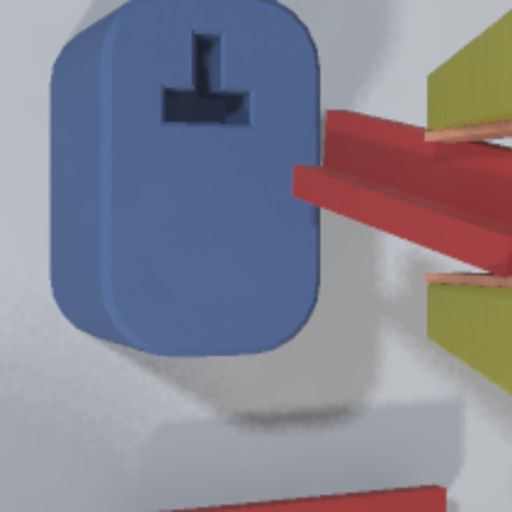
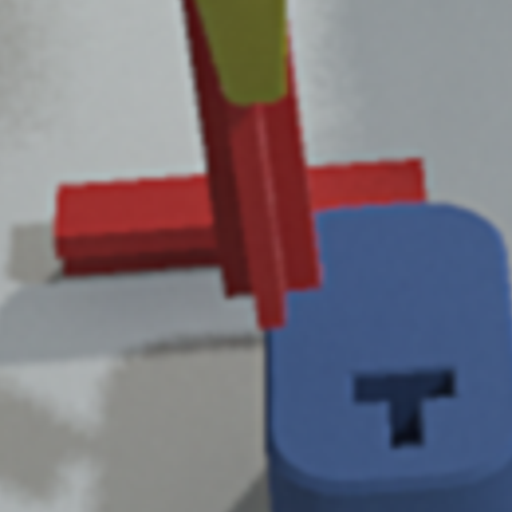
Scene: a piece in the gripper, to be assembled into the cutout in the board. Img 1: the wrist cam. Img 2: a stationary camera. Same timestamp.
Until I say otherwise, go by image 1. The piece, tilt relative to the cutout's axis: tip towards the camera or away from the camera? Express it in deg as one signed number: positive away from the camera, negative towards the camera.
-0.2

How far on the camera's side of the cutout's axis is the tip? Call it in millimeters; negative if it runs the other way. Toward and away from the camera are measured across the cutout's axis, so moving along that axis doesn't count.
-11.3

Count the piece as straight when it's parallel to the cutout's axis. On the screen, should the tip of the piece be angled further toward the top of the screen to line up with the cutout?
No

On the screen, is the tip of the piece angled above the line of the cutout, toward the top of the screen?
Yes

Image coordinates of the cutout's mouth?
(209,78)

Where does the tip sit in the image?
(334,153)

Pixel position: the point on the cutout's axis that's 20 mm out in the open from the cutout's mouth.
(260,60)

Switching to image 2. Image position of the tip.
(272,301)

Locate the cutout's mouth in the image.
(403,406)

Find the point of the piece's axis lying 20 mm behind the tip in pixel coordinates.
(251,148)

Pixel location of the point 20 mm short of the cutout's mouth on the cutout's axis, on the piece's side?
(395,273)

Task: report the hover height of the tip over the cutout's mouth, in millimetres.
8.2 mm

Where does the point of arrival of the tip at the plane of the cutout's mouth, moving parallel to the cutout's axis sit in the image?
(277,354)

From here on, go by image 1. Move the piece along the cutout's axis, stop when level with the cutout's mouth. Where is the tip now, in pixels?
(311,156)

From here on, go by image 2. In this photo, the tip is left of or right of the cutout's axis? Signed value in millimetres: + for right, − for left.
-13.9
